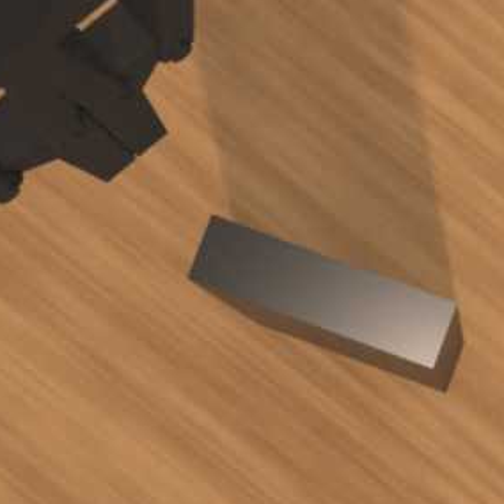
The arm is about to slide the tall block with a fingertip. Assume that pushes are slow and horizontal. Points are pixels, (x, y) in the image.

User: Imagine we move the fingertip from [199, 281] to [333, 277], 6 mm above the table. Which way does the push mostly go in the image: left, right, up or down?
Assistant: right

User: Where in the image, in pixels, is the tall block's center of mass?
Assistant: [344, 315]

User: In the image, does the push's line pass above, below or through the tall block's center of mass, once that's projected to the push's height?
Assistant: Above it

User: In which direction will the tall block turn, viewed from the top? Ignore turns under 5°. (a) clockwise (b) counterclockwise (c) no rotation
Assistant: a
